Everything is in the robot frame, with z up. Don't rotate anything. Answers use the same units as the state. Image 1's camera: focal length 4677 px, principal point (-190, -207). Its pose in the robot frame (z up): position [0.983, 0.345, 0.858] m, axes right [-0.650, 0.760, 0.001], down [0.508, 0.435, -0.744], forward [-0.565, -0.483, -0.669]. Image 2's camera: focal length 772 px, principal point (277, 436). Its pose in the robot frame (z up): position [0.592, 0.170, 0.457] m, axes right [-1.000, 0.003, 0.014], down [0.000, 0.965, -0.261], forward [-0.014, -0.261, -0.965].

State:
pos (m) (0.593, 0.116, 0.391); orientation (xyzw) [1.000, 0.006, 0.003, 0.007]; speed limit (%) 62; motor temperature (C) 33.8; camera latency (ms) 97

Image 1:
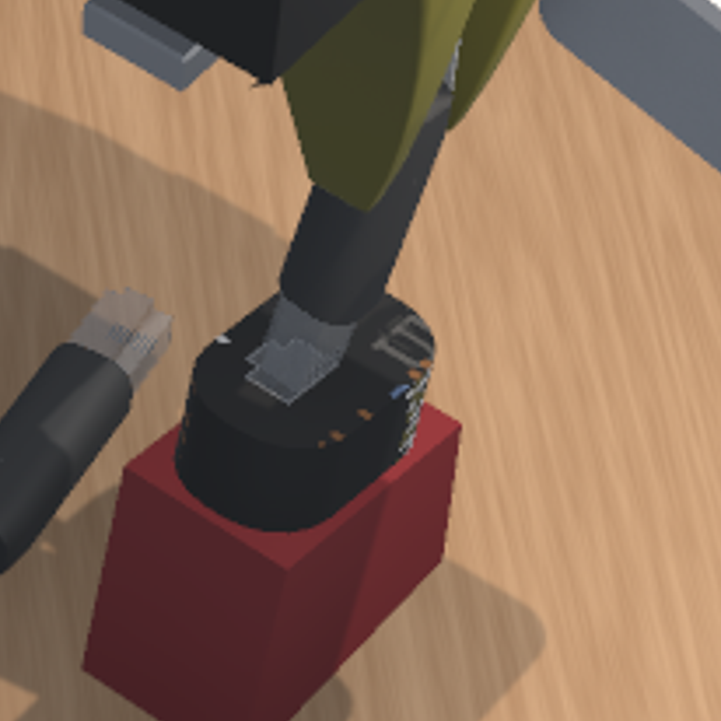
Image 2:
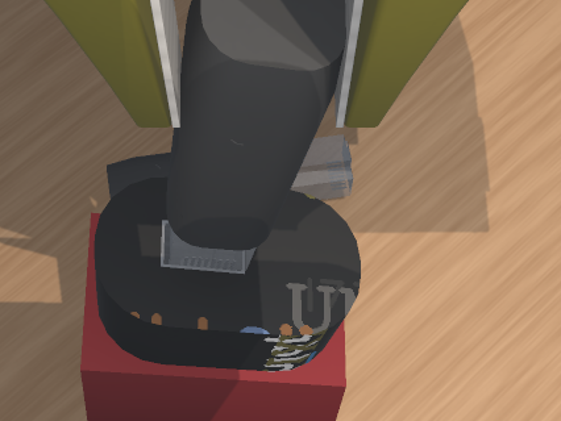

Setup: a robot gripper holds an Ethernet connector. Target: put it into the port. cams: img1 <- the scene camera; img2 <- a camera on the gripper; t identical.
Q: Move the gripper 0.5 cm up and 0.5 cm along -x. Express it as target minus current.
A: (-0.005, 0.000, 0.005)
